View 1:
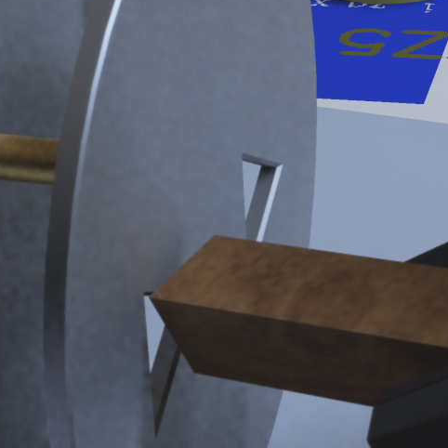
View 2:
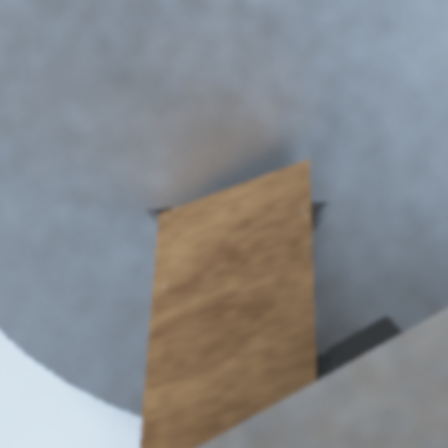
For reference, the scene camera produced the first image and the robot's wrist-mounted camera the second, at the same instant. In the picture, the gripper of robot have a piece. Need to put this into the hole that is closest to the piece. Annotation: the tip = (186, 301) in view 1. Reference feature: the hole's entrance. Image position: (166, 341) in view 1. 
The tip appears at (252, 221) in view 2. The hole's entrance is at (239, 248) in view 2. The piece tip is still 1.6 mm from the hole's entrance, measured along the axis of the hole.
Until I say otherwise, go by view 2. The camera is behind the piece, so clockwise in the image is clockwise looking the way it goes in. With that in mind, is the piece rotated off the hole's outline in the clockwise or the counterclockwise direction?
It's rotated off in the counterclockwise direction.

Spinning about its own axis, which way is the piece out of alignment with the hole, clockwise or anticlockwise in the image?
It's out anticlockwise.

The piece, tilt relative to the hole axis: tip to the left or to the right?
Right

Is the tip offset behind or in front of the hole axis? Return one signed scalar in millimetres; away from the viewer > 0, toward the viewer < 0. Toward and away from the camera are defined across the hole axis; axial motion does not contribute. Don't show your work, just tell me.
-4.6

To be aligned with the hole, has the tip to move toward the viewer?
No

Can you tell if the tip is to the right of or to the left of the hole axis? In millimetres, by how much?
Right, 2.0 mm

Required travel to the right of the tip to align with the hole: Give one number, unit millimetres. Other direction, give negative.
-2.0
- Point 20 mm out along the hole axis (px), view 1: (331, 365)
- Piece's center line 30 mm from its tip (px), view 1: (427, 342)
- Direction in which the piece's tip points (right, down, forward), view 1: [-0.84, -0.09, 0.54]
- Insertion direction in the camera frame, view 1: [-0.91, -0.08, 0.41]
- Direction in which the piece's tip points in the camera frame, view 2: [0.03, -0.77, 0.64]
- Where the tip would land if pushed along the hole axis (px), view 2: (250, 211)
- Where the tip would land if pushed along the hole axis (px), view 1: (173, 300)

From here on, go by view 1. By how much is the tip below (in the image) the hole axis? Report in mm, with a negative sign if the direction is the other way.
-5.0

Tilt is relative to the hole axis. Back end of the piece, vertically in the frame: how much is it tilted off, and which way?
2°, down

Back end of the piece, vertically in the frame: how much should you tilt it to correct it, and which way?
2°, up
